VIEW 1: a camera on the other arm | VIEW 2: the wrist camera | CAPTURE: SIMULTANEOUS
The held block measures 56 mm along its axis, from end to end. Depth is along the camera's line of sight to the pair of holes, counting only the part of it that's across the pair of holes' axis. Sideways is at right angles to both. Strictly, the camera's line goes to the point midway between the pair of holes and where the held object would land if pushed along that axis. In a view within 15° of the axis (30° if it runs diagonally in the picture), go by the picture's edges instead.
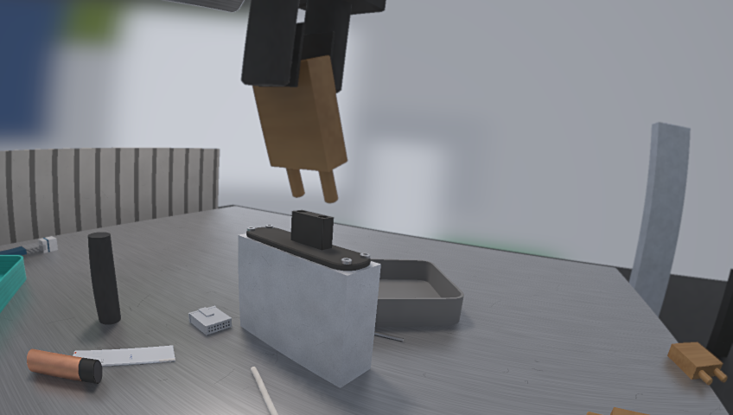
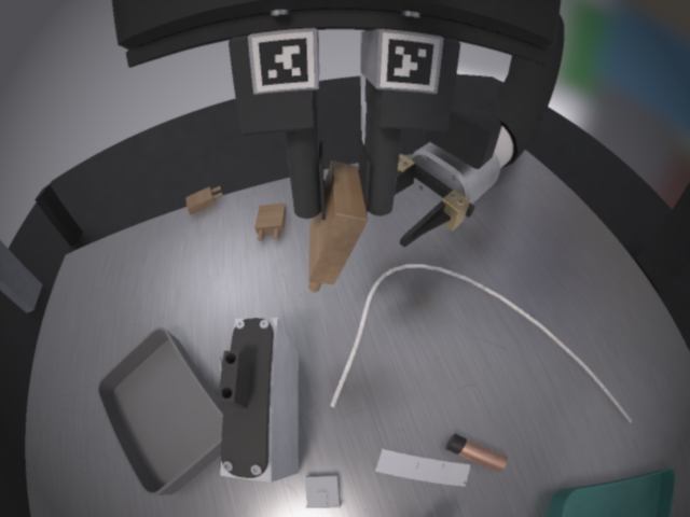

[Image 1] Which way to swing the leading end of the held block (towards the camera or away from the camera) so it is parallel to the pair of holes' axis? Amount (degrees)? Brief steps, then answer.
If it were straight, the held block would be seen about 82° from end-on
It's seen about 68° from end-on
Its rear end leans 82 - 68 = 14° towards the camera, so its leading end points away from the camera
So: towards, 14 degrees
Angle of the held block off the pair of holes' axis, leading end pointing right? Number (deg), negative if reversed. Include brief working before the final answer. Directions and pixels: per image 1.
Leading end at (314, 198)
30 mm back along its center line: (299, 128)
If it were straight, that would be at (319, 125)
The difference has a component of 19.4 px left
At about 2.5 px/mm, that's 19.4 / 2.5 = 7.8 mm
Its rear end leans asin(7.8 / 30) = 15° that way, so its leading end points right
So: 15
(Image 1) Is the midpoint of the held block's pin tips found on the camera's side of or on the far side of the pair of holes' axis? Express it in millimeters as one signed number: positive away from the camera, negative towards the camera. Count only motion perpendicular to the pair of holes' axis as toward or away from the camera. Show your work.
Image 1: leading end at (314, 198), pair of holes at (312, 214)
Image 2: leading end at (313, 272), pair of holes at (228, 375)
Let g be the gap along the axis, d the offset away from image 1's camera, and s the offset to the right in image 1
s ≈ 0.8 mm
In image 1 it looks 6.6 mm out along the axis: 0.98 g + 0.18 d = 6.6
In image 2 it looks -65.6 mm across the axis (down is positive): 0.96 d - 0.27 s = -65.6
Solving: g = 19.2 mm, d = -68.1 mm
So: -68.1
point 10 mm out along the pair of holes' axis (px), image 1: (313, 197)
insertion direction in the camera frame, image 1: [-0.08, 0.99, 0.15]
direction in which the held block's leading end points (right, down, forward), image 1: [0.15, 0.90, 0.42]
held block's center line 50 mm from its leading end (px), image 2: (343, 197)
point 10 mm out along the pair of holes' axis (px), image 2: (220, 369)
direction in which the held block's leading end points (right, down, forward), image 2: [-0.31, 0.61, 0.73]
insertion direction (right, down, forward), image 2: [0.05, 0.63, 0.78]
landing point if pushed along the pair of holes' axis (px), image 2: (318, 292)
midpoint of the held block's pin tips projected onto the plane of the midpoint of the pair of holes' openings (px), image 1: (312, 242)
